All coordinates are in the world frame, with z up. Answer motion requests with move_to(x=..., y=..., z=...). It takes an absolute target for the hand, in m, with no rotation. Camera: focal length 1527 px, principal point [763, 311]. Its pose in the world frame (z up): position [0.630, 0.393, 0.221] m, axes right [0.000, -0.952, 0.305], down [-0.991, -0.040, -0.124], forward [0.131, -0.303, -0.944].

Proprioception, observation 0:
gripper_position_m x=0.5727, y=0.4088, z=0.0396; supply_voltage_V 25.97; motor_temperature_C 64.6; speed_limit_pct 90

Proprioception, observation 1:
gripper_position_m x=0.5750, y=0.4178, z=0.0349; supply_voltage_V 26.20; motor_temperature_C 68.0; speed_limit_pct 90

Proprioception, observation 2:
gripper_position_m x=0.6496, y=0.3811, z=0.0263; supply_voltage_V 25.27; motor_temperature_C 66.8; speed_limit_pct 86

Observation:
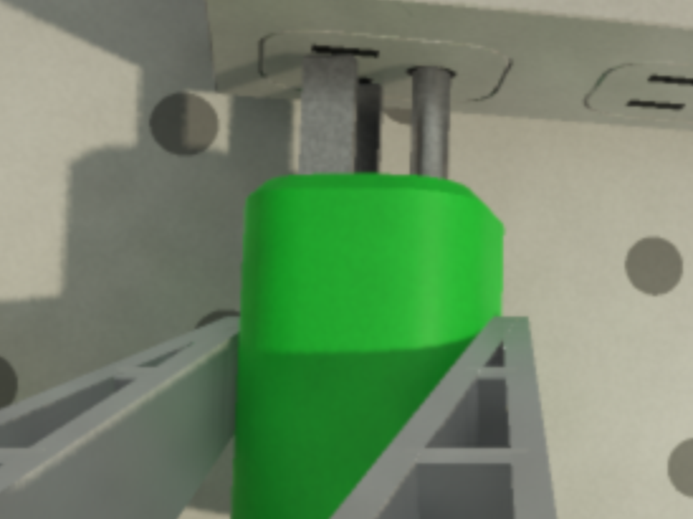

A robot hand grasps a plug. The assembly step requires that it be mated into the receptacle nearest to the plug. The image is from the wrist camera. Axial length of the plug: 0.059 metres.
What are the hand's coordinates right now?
x=0.6496, y=0.3811, z=0.0263

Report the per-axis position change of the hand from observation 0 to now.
x=0.0769, y=-0.0277, z=-0.0133
